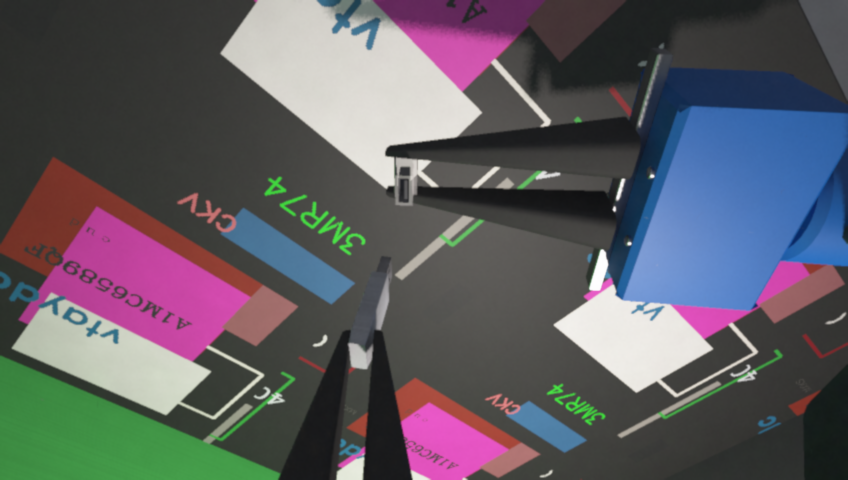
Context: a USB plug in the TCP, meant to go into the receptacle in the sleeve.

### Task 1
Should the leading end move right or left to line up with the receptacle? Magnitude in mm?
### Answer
Right, 2.6 mm
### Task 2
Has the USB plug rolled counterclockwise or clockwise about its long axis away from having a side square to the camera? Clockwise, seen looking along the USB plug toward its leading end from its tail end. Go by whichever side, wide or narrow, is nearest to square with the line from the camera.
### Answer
Counterclockwise
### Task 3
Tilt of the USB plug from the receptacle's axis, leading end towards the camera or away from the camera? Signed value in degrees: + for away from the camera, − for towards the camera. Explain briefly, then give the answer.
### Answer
If it were straight, the USB plug would be seen about 39° from end-on
It's seen about 46° from end-on
Its tail end leans 46 - 39 = 7° away from the camera, so its leading end points towards the camera
=> -7
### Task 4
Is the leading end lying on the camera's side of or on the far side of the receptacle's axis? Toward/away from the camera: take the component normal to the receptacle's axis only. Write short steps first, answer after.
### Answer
Leading end at [386, 266], receptacle at [403, 190]
Gap along the axis ≈ 24.9 mm
Pushed straight in, it lands at [391, 233]
Its miss has a component of 44.3 px away from the camera
Scale that way ≈ 1.8 px/mm
Offset = 44.3 / 1.8 = 24.6 mm
=> Far side
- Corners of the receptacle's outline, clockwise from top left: [397, 178], [409, 178], [409, 202], [398, 202]
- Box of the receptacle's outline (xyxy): [397, 178, 409, 202]
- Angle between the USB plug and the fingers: 16 degrees
